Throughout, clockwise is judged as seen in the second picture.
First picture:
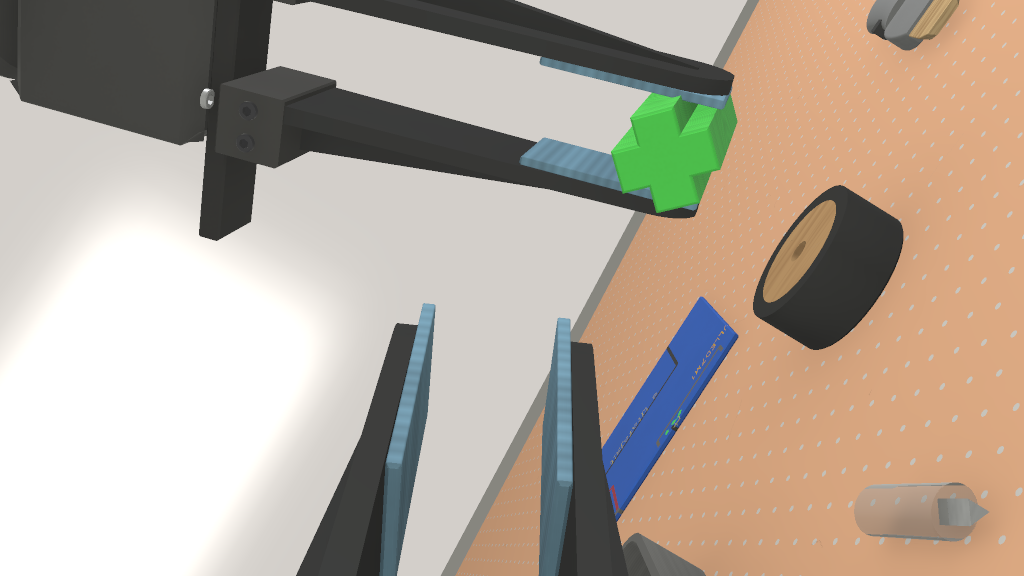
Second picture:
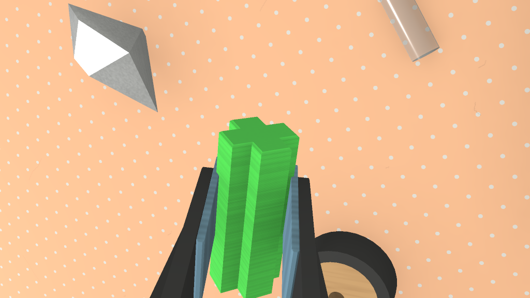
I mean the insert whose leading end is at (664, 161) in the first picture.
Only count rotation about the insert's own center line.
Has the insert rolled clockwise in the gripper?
No
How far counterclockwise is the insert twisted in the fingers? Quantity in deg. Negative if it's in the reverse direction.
29
